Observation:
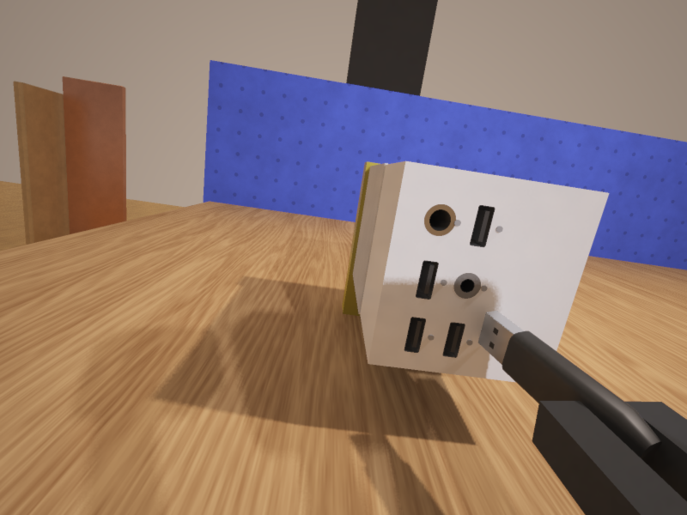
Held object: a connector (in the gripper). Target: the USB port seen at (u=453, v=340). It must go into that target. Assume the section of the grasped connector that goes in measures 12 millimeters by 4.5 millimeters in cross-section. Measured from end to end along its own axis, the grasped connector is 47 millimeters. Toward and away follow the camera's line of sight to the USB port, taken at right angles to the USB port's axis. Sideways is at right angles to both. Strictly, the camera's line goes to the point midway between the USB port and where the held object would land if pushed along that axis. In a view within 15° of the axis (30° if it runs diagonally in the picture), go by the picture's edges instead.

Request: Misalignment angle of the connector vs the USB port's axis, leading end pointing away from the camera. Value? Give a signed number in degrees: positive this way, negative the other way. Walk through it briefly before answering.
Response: Leading end at (486, 326)
30 mm back along its center line: (569, 396)
If it were straight, that would be at (541, 382)
The difference has a component of 34.7 px away from the camera
At about 3.46 px/mm, that's 34.7 / 3.46 = 10.0 mm
Its back end leans asin(10.0 / 30) = 19° that way, so its leading end points toward the camera
So: -19
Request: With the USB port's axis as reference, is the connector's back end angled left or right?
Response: right
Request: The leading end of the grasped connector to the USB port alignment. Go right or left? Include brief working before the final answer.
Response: Leading end at (486, 326), USB port at (453, 340)
Gap along the axis ≈ 1.7 mm
Pushed straight in, it lands at (484, 324)
Its miss has a component of 34.0 px right
Scale that way ≈ 3.06 px/mm
Offset = 34.0 / 3.06 = 11.1 mm
So: left
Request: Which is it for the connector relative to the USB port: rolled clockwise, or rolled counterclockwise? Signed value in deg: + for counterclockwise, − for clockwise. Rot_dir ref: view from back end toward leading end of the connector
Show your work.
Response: Across its leading end, its midline runs from (482, 341) to (491, 310)
Matched to the USB port, that would run from (481, 341) to (493, 310)
So it's rolled about 7° counterclockwise
So: +7
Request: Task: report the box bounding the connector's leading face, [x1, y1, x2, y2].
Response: [477, 309, 496, 342]
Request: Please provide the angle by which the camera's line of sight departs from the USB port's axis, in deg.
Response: 33
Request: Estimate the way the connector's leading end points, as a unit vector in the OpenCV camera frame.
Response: [-0.32, -0.40, 0.86]
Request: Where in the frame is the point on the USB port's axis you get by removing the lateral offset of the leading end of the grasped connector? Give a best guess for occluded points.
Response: (455, 342)
